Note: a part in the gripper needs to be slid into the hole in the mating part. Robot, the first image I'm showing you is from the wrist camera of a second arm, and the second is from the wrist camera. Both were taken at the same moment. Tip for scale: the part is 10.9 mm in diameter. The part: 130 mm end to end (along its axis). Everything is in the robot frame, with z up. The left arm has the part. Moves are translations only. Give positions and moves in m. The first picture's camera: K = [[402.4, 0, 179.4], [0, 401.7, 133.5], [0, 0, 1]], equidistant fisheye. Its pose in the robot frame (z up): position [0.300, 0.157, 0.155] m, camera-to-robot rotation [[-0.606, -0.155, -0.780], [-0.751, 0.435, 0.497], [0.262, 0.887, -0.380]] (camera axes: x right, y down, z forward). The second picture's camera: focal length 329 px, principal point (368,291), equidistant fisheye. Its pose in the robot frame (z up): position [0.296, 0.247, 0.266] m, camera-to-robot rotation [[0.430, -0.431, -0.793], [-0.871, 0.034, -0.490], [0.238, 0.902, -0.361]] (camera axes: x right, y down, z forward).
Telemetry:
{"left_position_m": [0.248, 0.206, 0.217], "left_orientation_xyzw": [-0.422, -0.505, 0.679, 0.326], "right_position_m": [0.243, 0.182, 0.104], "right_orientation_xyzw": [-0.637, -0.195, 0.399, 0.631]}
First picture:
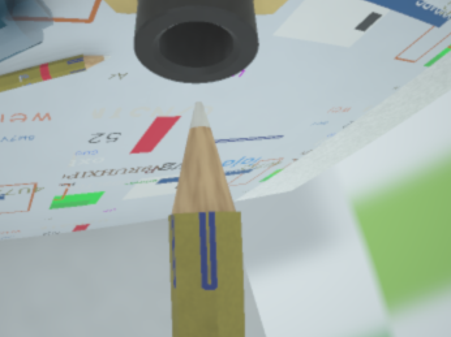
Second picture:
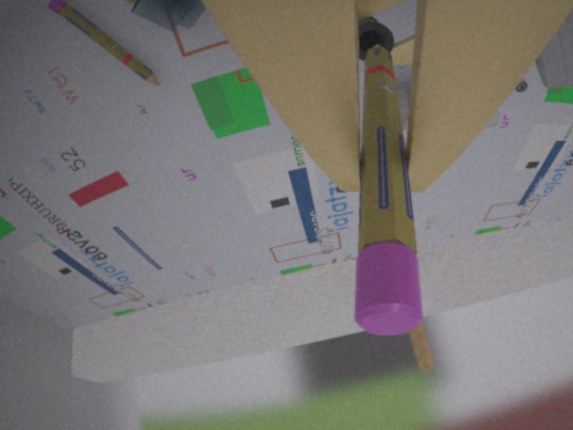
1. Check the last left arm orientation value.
[-0.422, -0.505, 0.679, 0.326]
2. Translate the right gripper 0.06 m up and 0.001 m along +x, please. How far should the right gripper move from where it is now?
[0.001, 0.000, 0.060]
